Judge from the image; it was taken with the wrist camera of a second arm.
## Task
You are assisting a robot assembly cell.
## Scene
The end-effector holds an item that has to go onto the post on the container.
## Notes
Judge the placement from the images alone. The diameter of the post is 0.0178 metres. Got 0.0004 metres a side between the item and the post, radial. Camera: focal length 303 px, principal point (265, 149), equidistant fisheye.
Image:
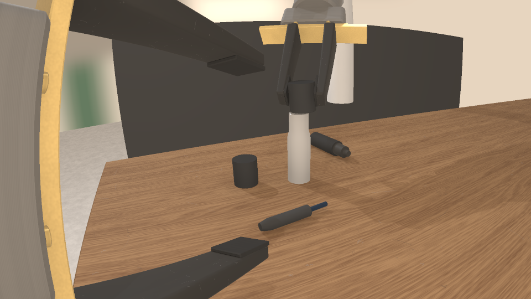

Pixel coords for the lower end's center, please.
(303, 110)

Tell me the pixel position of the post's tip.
(298, 112)

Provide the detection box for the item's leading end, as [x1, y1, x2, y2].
[290, 107, 316, 113]

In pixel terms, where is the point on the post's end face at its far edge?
(298, 110)

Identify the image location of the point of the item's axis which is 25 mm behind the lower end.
(301, 82)

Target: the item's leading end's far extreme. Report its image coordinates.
(302, 107)

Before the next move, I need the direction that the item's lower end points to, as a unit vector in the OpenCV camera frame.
[0.09, 0.93, 0.35]

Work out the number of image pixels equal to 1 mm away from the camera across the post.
0.2

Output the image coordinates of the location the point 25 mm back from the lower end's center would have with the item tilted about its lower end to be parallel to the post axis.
(302, 81)

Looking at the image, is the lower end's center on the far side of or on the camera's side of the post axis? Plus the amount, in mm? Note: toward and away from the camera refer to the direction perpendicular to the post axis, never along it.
Hard to tell from this view: somewhere between 8.0 mm to the camera's side and 10.0 mm to the far side. I'd look again from closer, or from another side.
